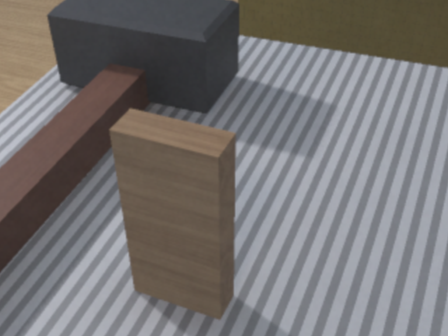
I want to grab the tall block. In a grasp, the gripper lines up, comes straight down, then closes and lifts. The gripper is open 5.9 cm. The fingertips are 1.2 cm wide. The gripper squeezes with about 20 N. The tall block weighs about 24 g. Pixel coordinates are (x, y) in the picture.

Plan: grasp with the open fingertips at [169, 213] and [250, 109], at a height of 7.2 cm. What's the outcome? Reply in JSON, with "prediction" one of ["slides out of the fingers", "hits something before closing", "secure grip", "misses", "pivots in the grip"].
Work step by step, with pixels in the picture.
Way in: clear.
The fingers overlap it by 0.6 cm from their tips.
Width at the pads: 1.3 cm
Once gripped, the pads press on it head-on.
Weight: about 24 g
Center of mass: [178, 221], 1.5 cm horizontally from the middle of where it's gripped
The pads can hold that.
Answer: {"prediction": "secure grip"}
